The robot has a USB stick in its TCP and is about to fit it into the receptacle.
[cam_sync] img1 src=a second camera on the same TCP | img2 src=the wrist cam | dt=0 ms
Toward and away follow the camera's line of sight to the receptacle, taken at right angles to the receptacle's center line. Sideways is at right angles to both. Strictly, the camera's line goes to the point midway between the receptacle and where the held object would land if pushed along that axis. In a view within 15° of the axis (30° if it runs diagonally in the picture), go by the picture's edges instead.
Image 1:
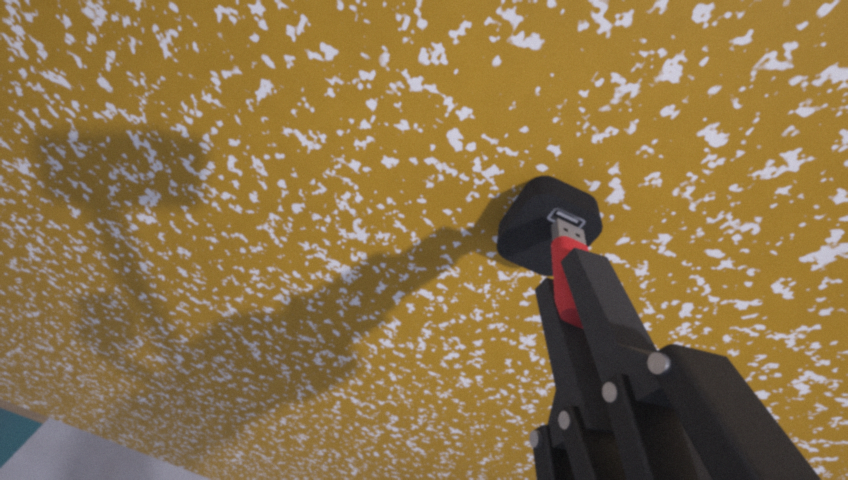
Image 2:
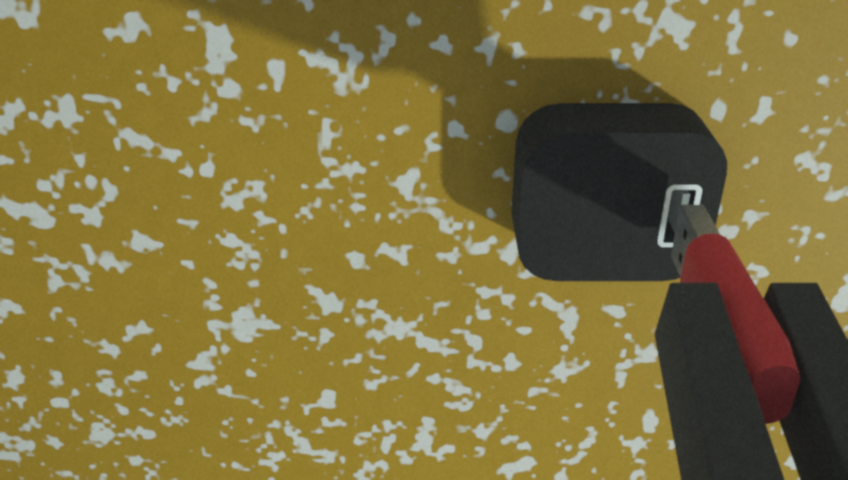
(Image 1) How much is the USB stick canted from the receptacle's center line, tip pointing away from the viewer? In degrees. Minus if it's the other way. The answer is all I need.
0
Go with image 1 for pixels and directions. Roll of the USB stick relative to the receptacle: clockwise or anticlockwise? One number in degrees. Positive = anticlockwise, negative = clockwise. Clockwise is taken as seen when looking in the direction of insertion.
0
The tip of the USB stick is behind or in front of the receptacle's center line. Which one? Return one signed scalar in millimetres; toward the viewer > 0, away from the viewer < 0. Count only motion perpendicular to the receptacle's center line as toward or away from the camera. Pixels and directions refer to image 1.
0.0
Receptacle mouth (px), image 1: (566, 219)
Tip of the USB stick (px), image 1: (567, 227)
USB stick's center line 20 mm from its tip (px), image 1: (571, 261)
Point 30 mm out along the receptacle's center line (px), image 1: (572, 269)
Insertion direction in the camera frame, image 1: [0.20, -0.63, 0.75]
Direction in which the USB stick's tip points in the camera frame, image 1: [0.20, -0.63, 0.75]
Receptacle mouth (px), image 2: (679, 216)
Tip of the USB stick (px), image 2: (686, 230)
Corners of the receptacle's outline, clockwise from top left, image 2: (672, 189), (696, 189), (686, 242), (662, 242)
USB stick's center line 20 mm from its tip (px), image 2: (717, 289)
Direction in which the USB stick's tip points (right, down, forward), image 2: [0.00, -0.53, 0.85]
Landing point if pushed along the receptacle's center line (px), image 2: (679, 216)
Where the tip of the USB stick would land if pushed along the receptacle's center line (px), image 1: (566, 219)
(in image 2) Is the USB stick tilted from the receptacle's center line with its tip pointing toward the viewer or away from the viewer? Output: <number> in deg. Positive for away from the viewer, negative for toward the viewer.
0
